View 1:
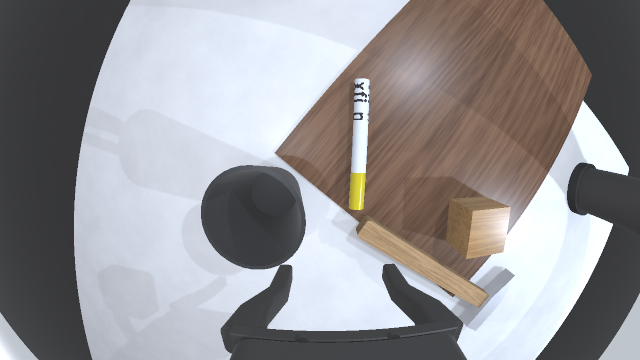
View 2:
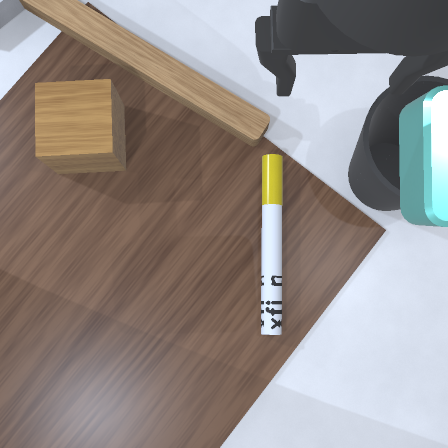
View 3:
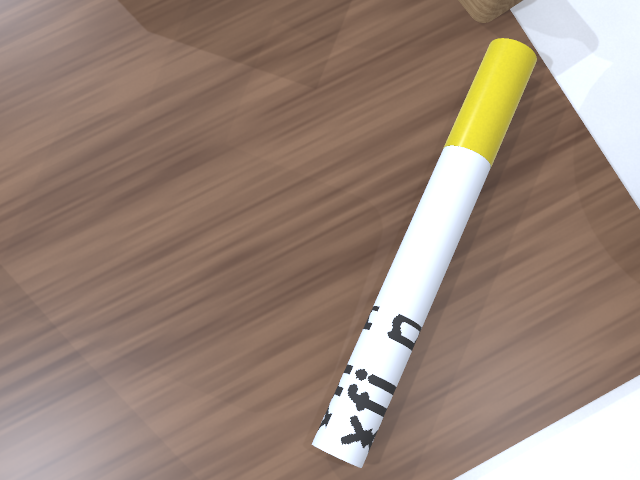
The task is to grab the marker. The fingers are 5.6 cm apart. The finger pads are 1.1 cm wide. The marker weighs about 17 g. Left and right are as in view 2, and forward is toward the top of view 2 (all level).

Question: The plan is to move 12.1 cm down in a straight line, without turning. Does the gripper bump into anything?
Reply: Yes
